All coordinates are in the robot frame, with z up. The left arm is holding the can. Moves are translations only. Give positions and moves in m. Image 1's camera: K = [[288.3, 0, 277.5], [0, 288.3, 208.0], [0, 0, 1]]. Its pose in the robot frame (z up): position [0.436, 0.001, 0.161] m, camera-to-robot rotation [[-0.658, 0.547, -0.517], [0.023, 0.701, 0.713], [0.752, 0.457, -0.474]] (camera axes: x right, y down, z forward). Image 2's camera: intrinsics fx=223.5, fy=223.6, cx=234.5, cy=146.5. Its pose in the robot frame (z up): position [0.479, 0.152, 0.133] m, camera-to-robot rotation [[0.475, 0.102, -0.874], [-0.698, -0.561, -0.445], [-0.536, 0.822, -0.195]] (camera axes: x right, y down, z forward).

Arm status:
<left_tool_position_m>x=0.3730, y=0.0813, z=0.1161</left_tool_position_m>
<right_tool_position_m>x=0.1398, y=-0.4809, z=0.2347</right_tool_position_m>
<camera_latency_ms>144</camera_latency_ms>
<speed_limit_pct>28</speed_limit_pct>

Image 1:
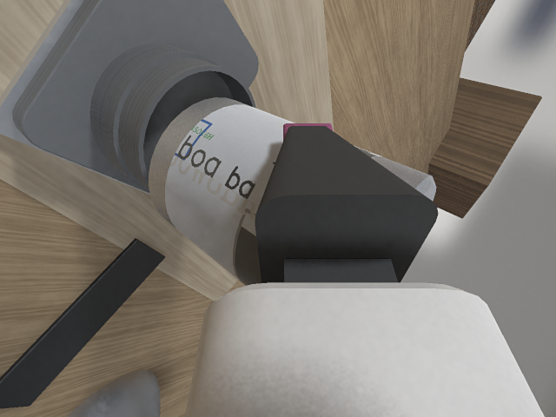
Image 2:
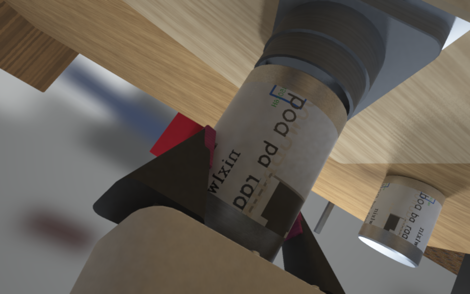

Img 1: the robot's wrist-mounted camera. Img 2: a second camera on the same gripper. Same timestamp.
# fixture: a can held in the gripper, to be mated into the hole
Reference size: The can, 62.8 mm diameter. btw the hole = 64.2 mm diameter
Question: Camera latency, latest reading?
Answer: 144 ms
